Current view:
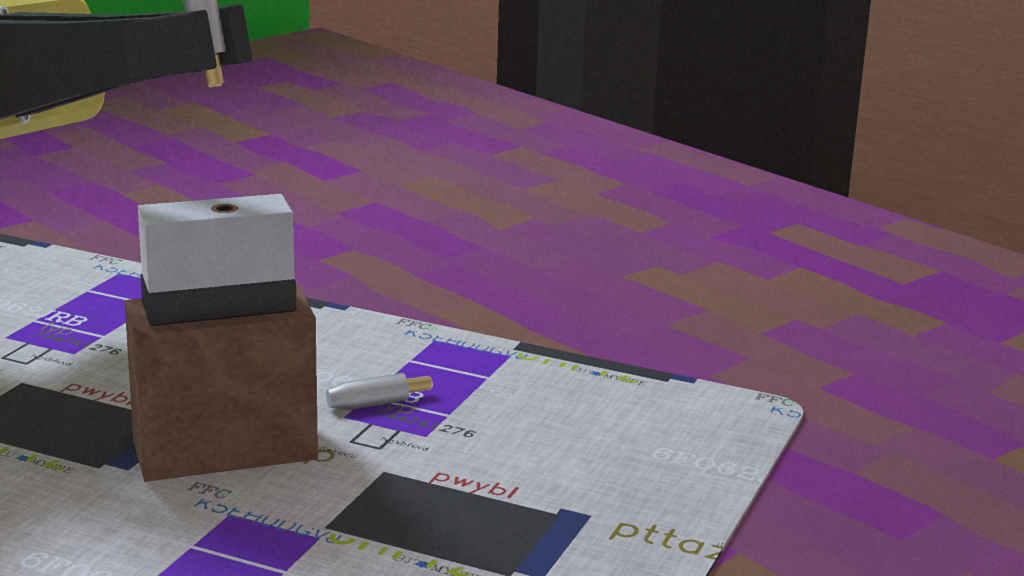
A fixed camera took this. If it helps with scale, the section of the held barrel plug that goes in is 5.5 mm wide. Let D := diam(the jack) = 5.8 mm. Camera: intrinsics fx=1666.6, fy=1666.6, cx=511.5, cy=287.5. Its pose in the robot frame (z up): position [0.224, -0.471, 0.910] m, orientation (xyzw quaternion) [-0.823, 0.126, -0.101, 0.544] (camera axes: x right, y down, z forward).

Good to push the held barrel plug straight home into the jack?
Not yet. Tilt the held barrel plug's upper end 8 degrees right and 13 degrees towards the camera, pivoting on its leading end. Shift the held barrel plug 1.3 mm right and 7.4 mm towards the camera. Then push it straight in.
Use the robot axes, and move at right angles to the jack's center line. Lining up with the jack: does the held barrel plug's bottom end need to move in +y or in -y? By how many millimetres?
7.6 mm -y
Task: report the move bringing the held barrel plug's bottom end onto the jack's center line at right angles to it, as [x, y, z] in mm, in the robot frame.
[0.1, -7.6, 0.0]
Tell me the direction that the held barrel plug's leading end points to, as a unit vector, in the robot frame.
[0.10, -0.25, -0.96]
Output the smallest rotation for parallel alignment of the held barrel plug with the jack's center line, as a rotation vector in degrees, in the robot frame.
[14, 6, 0]
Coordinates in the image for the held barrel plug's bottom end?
[215, 86]
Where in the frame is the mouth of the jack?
[224, 208]
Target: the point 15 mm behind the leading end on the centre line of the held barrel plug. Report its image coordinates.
[207, 41]
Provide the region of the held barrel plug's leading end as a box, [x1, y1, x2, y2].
[210, 85, 221, 87]
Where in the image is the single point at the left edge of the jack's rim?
[215, 208]
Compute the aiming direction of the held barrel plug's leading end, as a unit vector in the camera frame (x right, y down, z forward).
[0.15, 0.97, 0.19]
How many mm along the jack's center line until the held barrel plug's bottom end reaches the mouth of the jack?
40.6 mm
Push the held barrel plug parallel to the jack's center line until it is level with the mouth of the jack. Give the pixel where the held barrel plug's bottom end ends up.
[220, 201]
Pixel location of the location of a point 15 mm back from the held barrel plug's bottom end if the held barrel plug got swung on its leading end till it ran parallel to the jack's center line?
[214, 42]
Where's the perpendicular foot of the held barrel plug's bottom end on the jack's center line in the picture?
[220, 92]
